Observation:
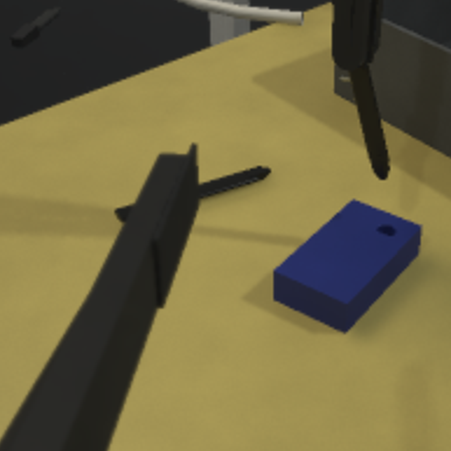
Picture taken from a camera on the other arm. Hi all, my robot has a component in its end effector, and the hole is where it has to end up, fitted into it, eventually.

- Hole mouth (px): (386, 230)
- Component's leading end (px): (383, 179)
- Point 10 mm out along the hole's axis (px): (388, 206)
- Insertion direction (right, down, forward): [-0.01, 0.78, 0.62]
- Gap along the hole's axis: 16.4 mm
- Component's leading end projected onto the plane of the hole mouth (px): (379, 219)
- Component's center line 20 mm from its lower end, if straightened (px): (388, 125)

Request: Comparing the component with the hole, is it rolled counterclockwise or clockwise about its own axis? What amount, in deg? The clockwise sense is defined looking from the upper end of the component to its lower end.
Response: Hard to tell from this view: somewhere between 18 deg clockwise and 36 deg counterclockwise. I'd look again from closer, or from another side.

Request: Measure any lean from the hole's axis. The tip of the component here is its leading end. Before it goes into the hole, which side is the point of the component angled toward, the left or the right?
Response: It's angled toward the right.

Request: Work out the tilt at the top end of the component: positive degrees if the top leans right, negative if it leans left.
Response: -16°

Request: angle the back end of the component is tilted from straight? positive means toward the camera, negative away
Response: -5°

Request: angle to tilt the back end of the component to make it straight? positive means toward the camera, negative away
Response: +5°

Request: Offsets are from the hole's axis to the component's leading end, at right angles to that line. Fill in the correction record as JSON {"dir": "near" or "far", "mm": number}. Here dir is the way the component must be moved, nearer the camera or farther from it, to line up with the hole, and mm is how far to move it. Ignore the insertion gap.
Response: {"dir": "near", "mm": 5.8}

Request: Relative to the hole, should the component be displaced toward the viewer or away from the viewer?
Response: Toward the viewer
